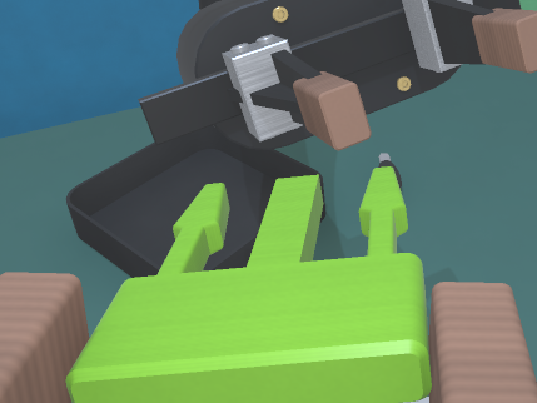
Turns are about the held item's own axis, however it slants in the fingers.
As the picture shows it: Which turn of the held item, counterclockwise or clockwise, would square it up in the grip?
clockwise

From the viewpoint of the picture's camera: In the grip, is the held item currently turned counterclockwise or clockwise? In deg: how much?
counterclockwise, 8°

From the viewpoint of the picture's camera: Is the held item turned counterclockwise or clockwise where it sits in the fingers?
counterclockwise
